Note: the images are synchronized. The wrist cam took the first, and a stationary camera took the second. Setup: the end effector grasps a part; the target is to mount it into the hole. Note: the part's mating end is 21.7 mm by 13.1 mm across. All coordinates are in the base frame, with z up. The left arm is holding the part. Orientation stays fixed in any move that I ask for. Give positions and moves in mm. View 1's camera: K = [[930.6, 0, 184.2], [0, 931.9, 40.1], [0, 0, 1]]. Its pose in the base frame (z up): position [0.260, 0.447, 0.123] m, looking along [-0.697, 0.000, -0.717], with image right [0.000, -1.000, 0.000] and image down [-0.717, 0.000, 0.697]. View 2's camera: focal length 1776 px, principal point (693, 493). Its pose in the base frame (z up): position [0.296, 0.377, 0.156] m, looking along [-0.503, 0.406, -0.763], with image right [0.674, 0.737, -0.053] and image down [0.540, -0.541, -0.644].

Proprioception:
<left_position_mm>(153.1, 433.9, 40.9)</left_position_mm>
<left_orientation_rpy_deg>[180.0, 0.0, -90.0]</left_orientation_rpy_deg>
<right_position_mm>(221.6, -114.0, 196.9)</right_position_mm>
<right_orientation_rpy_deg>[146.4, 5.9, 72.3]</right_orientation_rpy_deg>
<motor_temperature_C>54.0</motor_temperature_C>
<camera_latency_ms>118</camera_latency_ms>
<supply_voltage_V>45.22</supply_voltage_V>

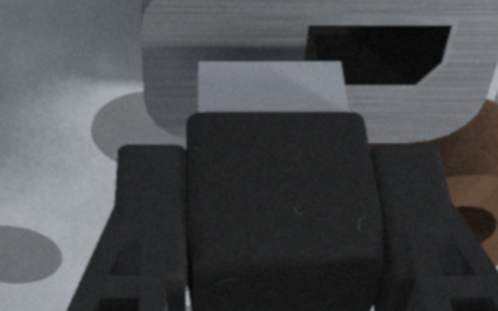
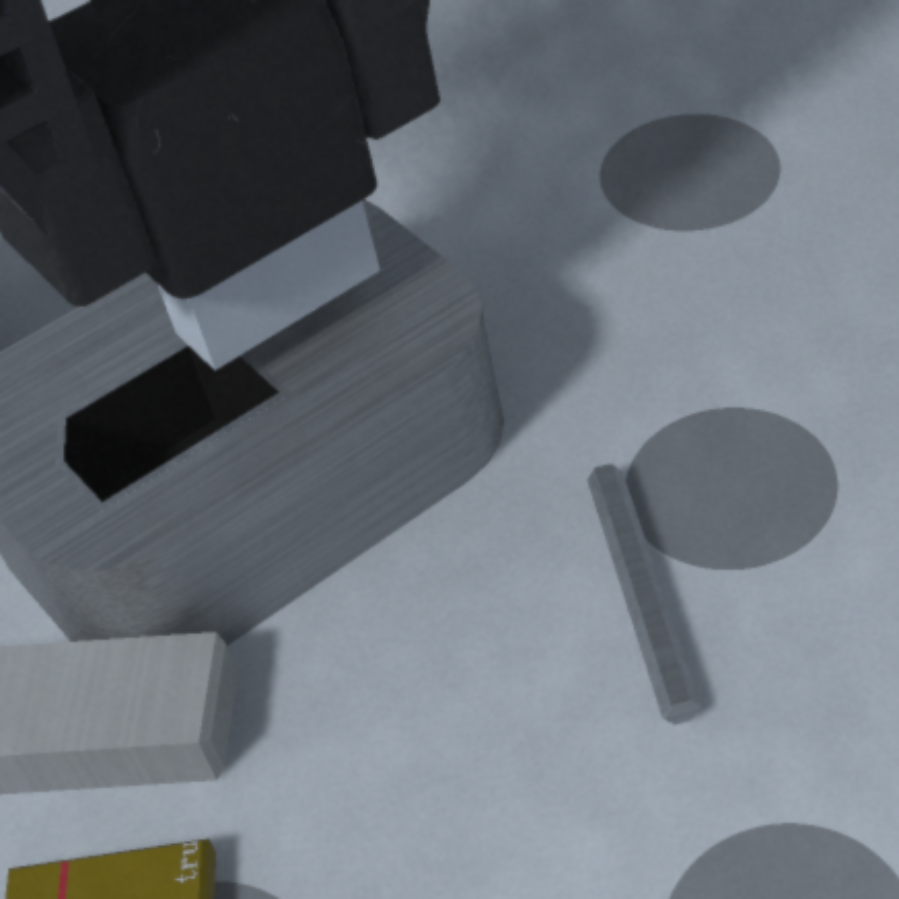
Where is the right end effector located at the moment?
(221.6, -114.0, 196.9)
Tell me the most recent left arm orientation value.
[180.0, 0.0, -90.0]
